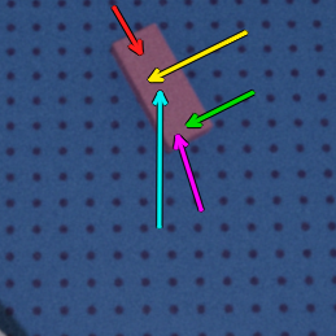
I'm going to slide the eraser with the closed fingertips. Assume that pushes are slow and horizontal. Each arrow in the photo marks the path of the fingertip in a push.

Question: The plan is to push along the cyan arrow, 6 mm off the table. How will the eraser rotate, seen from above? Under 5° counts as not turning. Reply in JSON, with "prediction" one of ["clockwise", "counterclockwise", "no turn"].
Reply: {"prediction": "counterclockwise"}
